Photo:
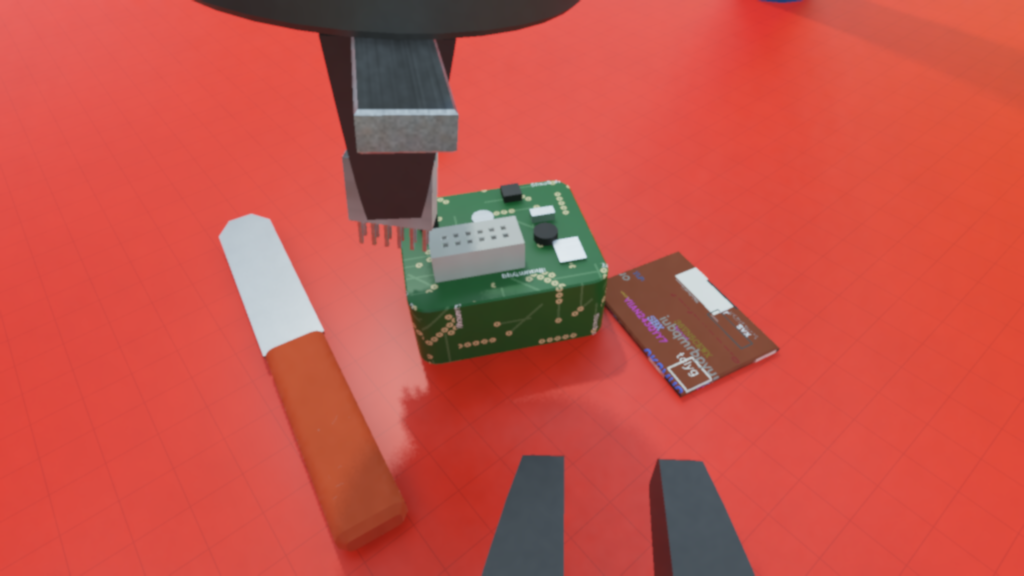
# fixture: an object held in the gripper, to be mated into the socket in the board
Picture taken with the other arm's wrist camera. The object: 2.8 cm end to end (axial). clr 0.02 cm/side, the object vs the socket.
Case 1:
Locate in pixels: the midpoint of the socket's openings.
(474, 236)
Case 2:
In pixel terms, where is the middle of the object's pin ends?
(394, 242)
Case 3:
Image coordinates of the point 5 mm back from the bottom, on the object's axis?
(394, 228)
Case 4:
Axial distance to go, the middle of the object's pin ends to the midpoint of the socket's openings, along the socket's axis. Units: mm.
3 mm
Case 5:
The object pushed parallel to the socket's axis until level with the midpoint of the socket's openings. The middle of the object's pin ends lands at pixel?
(396, 251)
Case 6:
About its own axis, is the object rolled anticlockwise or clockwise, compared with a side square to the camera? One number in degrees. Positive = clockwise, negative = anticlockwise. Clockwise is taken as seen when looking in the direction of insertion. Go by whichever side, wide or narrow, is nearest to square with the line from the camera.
14
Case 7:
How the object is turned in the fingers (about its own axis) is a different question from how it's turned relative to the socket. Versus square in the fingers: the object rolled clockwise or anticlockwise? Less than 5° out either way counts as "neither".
Clockwise
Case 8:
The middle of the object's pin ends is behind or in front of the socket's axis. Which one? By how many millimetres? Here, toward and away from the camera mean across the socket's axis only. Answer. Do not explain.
1 mm in front
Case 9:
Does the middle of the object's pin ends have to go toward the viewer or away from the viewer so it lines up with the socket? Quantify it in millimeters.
1 mm away
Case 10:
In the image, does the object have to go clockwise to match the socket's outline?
No.
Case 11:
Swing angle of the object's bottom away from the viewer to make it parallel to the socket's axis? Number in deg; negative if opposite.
1
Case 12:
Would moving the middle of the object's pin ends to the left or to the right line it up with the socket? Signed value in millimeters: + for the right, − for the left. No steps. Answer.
23
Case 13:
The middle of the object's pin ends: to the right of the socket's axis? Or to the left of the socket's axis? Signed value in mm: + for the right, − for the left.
-23
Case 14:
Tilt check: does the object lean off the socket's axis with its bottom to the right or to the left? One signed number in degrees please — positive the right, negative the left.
-8
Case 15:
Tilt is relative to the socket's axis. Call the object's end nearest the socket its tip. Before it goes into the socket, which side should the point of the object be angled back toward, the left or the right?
It should be angled back toward the right.
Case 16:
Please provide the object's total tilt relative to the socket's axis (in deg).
8
